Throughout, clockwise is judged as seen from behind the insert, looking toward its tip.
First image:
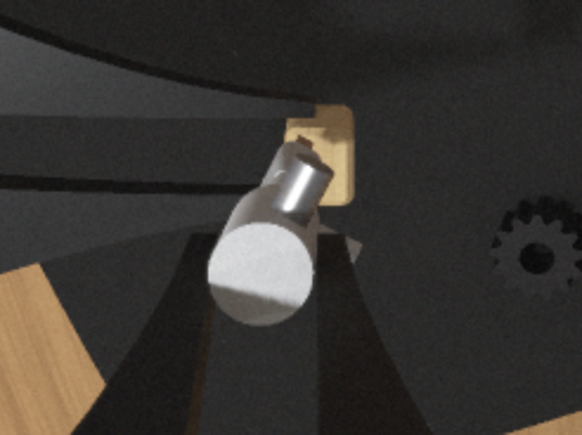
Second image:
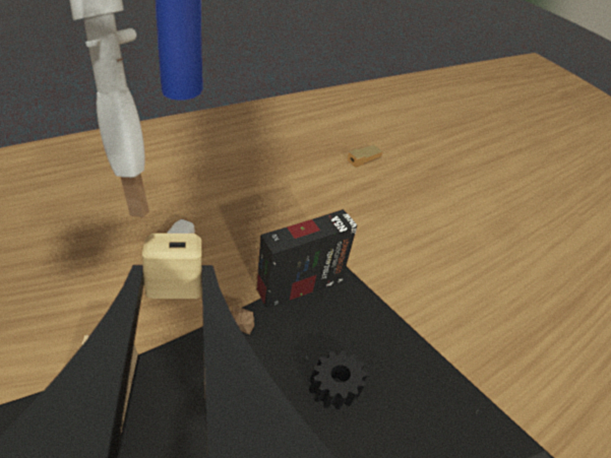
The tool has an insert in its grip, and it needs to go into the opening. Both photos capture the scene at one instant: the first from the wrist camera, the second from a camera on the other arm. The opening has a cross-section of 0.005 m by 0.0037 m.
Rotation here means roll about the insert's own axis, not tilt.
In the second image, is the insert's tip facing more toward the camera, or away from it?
away

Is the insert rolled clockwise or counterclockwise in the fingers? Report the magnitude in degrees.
clockwise, 27.4°
